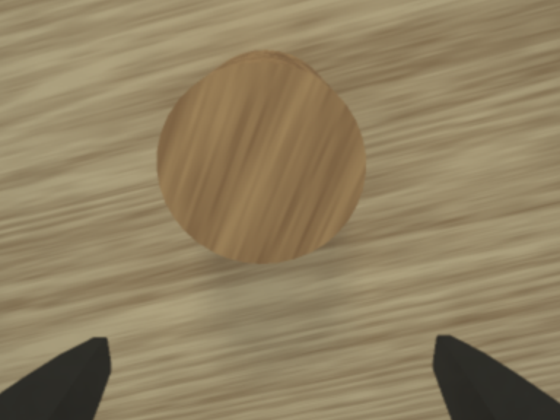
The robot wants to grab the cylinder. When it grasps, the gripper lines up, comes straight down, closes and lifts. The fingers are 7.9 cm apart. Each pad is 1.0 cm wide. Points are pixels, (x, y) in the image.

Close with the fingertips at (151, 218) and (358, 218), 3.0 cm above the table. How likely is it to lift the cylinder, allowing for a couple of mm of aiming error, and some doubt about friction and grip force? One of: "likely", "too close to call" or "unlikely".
unlikely
